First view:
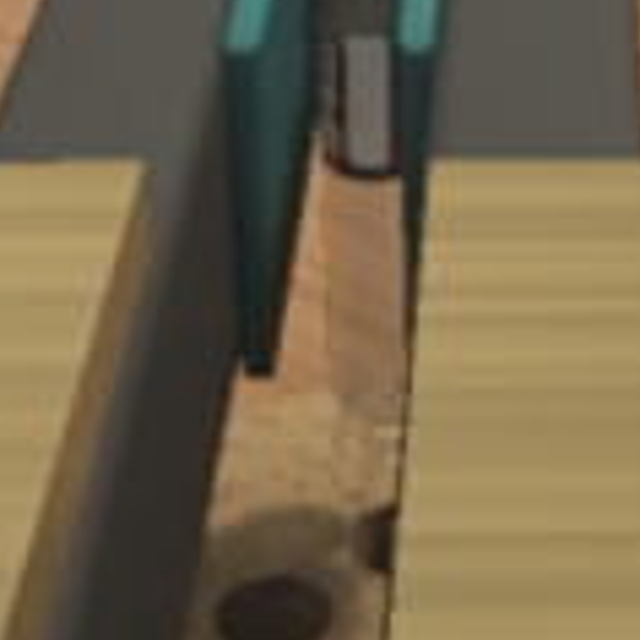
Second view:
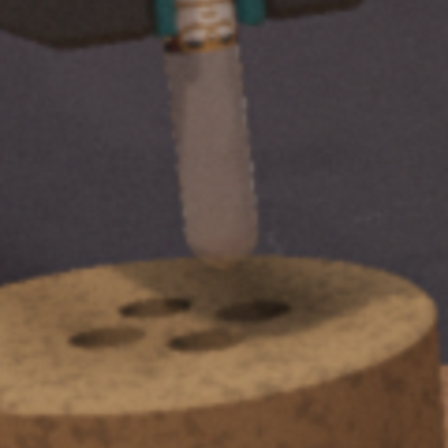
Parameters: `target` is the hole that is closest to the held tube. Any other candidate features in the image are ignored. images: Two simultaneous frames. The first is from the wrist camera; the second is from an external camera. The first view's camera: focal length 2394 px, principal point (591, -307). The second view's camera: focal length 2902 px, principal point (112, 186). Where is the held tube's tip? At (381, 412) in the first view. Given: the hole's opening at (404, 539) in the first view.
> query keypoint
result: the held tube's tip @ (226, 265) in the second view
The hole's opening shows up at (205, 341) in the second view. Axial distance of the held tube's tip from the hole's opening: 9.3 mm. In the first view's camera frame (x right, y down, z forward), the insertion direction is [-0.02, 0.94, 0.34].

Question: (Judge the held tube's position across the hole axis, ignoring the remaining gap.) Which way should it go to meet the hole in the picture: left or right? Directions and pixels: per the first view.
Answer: Right
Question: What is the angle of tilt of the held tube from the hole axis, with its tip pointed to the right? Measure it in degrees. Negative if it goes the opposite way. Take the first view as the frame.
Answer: 0
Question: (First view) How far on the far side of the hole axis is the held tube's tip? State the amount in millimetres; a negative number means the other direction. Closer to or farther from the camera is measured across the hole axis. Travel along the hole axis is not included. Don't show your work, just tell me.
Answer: +3.7
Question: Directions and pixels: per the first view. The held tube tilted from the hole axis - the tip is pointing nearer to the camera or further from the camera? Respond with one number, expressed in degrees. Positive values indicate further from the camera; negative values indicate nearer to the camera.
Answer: +4
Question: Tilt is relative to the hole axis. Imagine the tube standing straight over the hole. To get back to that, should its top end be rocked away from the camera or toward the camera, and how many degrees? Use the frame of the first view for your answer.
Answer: Away from the camera, 4 degrees.
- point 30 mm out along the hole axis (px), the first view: (400, 209)
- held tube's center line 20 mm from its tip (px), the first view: (376, 202)
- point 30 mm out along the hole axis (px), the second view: (181, 83)
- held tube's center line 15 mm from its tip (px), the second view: (210, 133)
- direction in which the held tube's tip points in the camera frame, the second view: [0.12, 0.98, 0.15]
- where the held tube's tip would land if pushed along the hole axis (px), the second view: (233, 345)
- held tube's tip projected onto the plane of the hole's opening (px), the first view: (382, 509)
